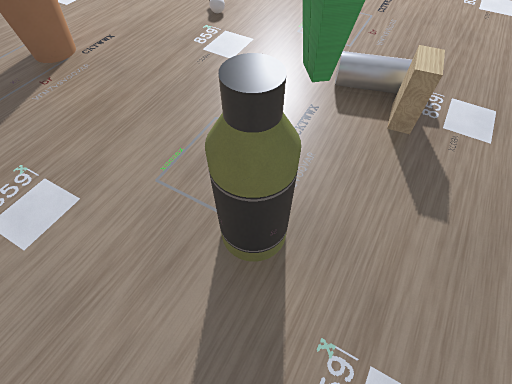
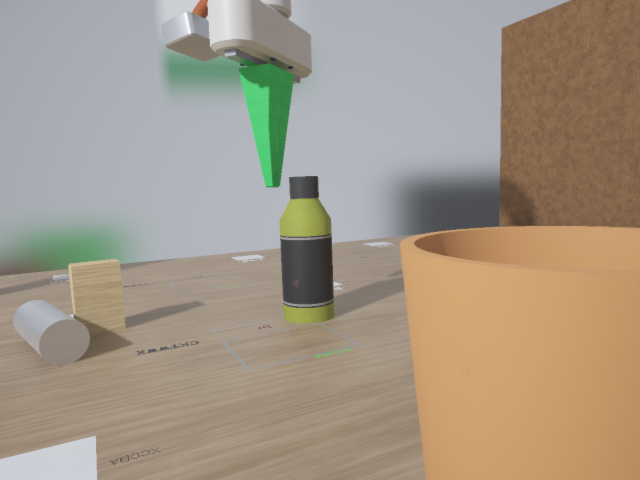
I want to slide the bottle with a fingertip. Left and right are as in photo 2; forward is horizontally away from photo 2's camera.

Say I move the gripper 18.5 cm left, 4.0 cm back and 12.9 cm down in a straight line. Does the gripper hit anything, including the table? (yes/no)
yes
